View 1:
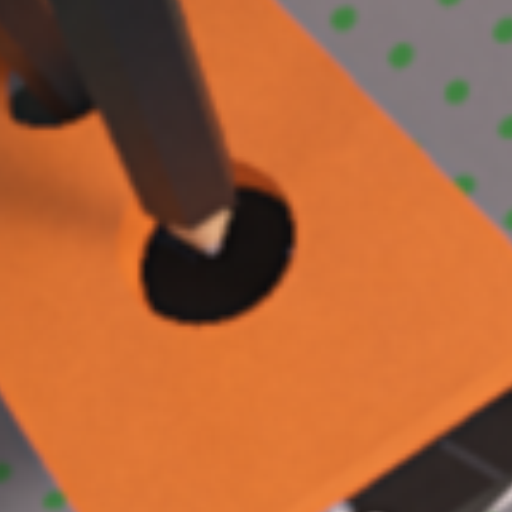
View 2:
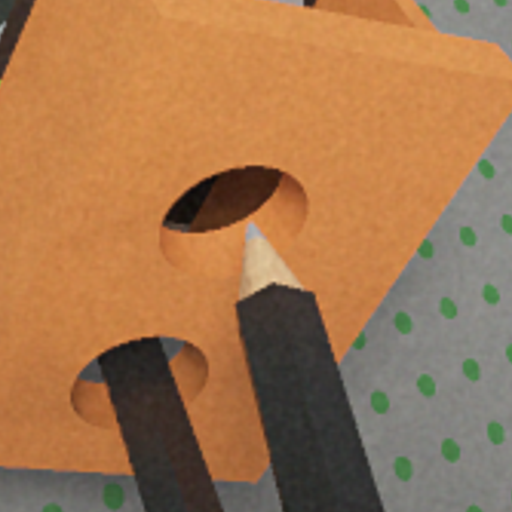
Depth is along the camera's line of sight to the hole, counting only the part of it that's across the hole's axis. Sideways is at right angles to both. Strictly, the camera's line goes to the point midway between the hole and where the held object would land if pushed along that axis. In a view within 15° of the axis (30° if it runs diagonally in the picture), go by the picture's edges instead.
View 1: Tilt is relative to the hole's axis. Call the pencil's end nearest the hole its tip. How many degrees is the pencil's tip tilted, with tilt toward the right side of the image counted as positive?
-6°
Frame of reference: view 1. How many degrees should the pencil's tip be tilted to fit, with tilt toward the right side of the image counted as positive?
6°
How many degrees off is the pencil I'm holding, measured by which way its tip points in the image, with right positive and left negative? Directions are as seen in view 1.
-6°
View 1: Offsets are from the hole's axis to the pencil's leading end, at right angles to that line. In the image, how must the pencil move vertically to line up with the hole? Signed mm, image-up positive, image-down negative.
+2 mm
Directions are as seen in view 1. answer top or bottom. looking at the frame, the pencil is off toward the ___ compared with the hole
bottom
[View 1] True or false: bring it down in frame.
False
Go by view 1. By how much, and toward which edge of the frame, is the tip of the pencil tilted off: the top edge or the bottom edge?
6° toward the bottom edge
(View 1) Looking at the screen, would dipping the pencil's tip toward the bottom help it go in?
No
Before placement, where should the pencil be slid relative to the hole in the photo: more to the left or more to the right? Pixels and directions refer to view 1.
It should be slid more to the left.
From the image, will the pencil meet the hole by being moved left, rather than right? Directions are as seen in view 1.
Yes
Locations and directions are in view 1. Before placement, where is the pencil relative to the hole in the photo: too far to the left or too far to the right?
It's too far to the right.
